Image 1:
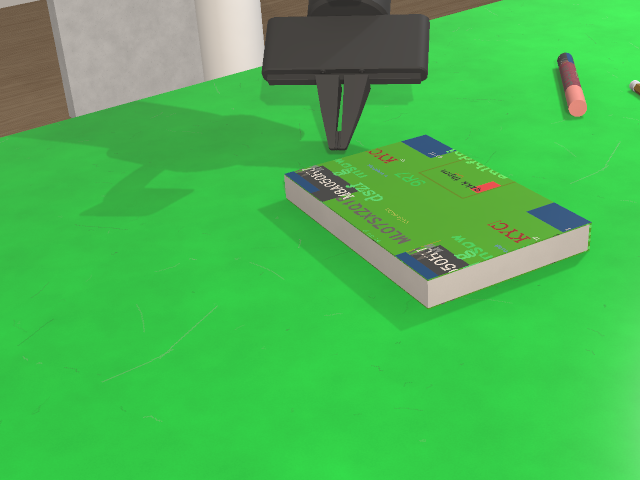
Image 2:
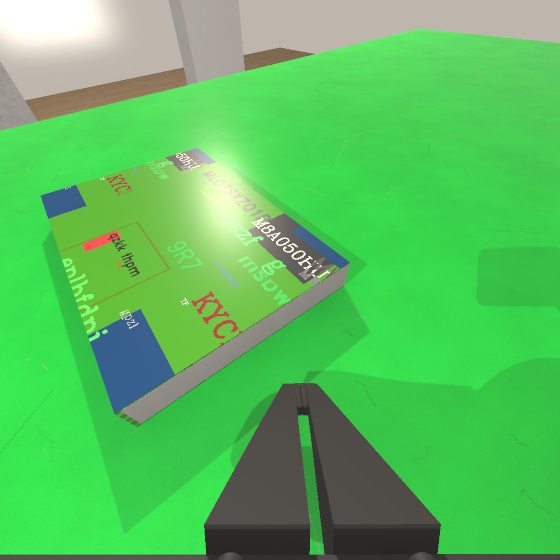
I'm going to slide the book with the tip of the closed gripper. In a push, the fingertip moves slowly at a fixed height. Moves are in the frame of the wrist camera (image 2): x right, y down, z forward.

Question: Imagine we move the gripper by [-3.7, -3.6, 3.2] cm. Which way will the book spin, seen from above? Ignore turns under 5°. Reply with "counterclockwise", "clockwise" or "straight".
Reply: straight

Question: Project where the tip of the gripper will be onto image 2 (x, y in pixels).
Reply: [229, 299]

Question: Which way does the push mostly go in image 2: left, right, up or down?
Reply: up

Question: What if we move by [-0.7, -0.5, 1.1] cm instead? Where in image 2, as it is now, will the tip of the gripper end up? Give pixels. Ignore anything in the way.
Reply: [283, 366]

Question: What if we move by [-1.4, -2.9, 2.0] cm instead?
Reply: [269, 316]

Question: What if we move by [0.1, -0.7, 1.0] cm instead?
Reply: [299, 364]
